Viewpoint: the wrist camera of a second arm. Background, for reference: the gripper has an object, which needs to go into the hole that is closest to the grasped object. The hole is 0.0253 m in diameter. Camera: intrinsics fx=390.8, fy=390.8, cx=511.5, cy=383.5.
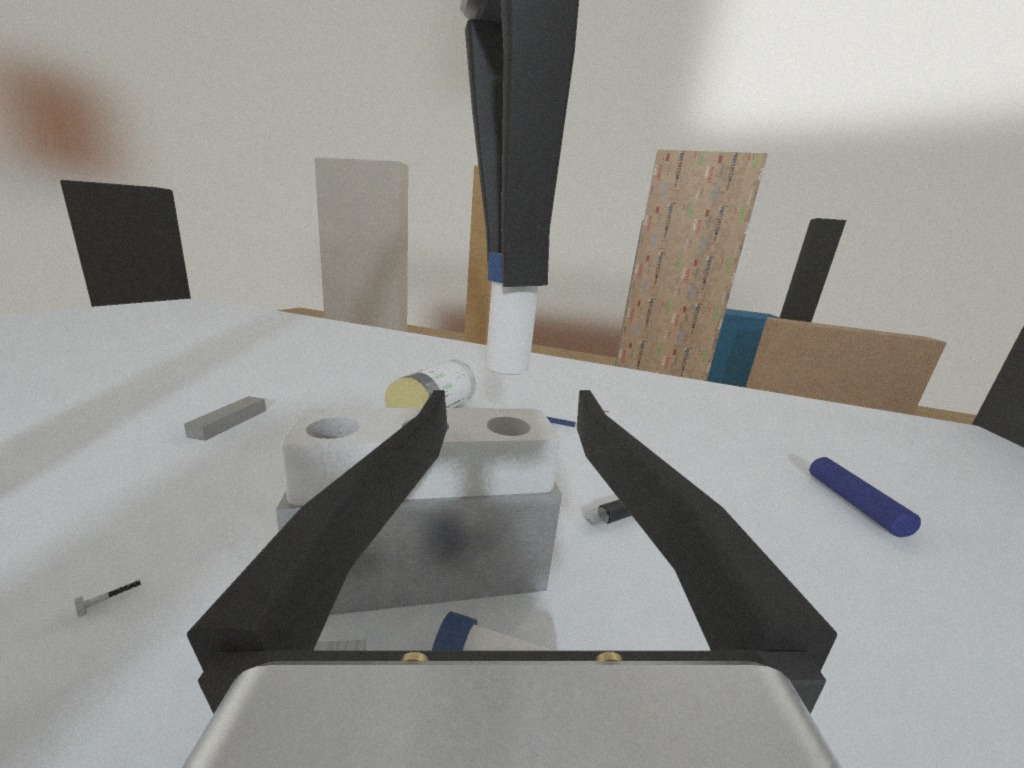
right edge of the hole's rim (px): [530, 428]
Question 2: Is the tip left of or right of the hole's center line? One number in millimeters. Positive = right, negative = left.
-4.0
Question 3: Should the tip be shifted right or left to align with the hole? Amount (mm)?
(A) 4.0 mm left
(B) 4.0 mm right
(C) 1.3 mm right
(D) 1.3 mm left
B
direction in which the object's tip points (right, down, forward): [-0.09, 0.94, 0.32]
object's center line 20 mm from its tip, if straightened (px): [510, 333]
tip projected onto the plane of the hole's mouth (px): [502, 421]
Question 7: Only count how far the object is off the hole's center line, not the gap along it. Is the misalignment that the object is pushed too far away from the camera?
Yes
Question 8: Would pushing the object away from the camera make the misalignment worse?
Yes
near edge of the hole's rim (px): [507, 435]
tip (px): [507, 368]
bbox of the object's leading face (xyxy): [487, 363, 526, 374]
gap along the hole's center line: 32.3 mm
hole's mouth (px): [508, 425]
